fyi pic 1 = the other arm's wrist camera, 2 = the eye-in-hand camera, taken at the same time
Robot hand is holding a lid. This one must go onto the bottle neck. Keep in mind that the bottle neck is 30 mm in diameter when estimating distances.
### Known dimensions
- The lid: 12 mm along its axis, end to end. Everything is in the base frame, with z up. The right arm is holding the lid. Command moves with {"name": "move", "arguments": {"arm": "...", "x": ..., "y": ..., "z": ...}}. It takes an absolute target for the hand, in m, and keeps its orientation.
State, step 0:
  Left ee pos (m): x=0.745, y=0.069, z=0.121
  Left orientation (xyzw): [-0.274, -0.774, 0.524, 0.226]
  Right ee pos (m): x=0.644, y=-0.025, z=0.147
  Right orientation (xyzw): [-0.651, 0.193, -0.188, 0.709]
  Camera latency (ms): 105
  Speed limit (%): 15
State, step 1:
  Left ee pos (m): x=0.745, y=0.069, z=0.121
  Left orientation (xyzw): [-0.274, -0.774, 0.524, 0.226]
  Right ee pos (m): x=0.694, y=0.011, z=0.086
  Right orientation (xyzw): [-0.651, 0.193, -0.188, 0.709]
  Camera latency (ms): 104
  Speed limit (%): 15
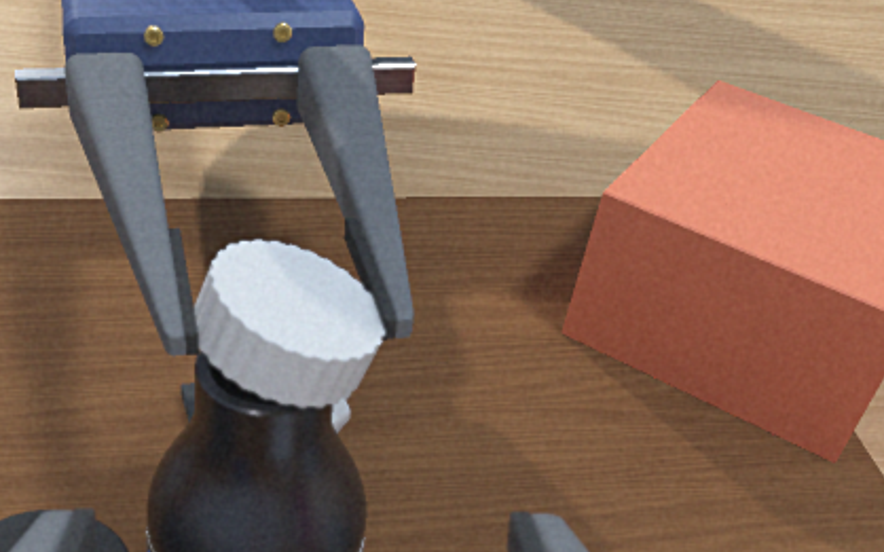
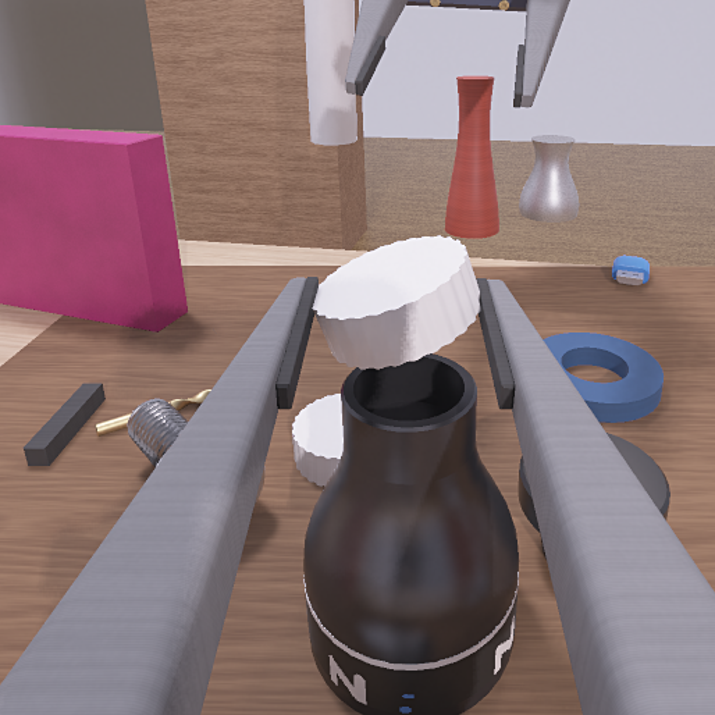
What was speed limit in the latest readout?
15%
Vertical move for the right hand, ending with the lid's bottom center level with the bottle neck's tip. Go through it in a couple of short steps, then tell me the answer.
Now at x=0.694, y=0.011, z=0.086
Move by x=0.000, y=0.000, z=-0.012
x: 0.694 + 0.000 = 0.694
y: 0.011 + 0.000 = 0.011
z: 0.086 - 0.012 = 0.074
=> {"name": "move", "arguments": {"arm": "right", "x": 0.694, "y": 0.011, "z": 0.074}}
